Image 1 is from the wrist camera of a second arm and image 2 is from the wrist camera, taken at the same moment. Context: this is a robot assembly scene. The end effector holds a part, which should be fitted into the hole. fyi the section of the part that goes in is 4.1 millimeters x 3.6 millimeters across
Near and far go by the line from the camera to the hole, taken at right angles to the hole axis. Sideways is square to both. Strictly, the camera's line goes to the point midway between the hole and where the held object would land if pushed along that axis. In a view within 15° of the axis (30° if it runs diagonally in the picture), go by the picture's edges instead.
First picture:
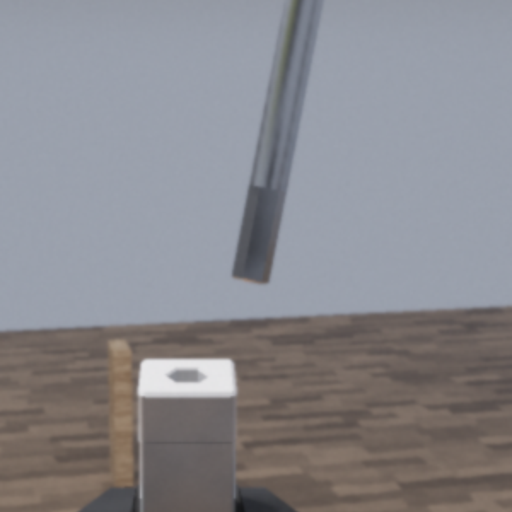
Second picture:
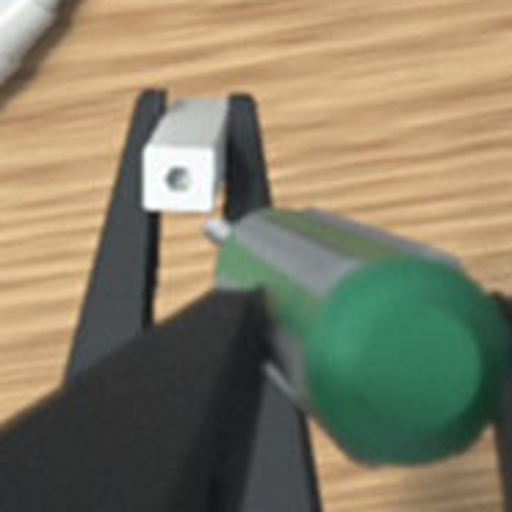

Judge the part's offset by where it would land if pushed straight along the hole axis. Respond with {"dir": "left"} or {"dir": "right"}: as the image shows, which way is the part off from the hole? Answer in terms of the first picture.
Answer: {"dir": "right"}
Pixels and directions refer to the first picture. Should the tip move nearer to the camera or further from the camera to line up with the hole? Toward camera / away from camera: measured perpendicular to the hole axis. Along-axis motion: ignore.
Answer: Further
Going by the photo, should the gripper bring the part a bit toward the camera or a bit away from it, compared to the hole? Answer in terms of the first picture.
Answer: A bit away from the camera, 3.6 mm.
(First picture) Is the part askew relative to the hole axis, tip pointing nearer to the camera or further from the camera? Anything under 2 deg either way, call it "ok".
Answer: Nearer
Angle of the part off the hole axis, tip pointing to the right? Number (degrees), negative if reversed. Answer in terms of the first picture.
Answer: -10.3
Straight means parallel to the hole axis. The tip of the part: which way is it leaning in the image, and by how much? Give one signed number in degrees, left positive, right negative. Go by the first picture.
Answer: 10.3°
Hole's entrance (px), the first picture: [187, 375]
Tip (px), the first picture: [249, 281]
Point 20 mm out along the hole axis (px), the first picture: [187, 202]
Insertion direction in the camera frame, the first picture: [0.00, 0.95, 0.30]
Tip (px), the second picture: [212, 229]
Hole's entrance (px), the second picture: [179, 180]
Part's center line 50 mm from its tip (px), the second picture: [252, 255]
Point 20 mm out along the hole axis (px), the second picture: [162, 218]
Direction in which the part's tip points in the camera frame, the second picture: [-0.18, 0.08, 0.98]
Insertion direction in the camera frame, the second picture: [0.02, -0.16, 0.99]
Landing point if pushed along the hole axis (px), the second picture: [220, 205]
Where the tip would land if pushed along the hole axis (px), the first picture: [247, 388]
